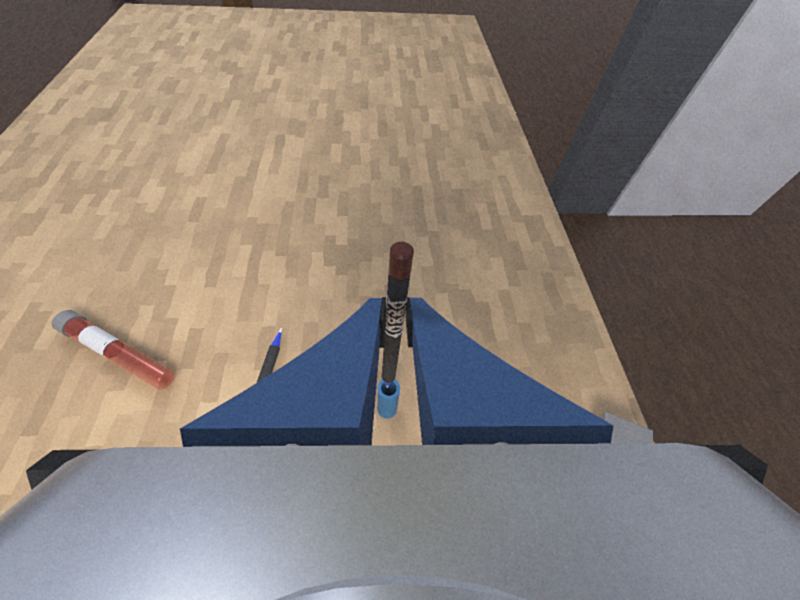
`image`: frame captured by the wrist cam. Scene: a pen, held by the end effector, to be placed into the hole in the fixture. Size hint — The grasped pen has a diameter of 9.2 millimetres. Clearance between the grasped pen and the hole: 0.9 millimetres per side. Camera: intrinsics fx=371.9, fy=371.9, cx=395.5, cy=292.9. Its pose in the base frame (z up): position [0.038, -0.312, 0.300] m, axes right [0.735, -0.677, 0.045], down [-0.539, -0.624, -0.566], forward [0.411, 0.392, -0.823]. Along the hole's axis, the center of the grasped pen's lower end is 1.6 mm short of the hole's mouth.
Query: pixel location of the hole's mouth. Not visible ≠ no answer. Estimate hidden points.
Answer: (388,388)

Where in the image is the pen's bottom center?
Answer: (387,386)

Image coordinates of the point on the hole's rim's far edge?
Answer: (389,380)

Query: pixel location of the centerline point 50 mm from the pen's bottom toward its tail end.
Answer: (390,356)

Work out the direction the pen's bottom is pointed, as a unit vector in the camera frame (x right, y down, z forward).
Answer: [-0.06, 0.57, 0.82]

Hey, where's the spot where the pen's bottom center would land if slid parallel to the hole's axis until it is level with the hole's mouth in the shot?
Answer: (387,387)

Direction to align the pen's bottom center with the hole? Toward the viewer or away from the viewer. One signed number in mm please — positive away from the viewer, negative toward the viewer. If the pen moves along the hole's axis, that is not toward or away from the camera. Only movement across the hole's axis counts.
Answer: -0.4

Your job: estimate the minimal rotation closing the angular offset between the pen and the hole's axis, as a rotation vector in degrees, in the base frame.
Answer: [0, 0, 0]

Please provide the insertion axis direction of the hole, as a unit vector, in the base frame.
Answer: [0.00, 0.00, -1.00]

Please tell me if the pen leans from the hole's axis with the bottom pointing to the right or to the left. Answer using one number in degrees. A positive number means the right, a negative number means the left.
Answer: -1

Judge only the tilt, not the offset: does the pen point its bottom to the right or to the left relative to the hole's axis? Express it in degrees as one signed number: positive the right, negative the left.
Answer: -1

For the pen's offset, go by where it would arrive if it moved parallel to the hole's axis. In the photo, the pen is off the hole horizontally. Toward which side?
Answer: The left side

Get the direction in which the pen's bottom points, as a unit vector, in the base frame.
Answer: [-0.01, 0.01, -1.00]
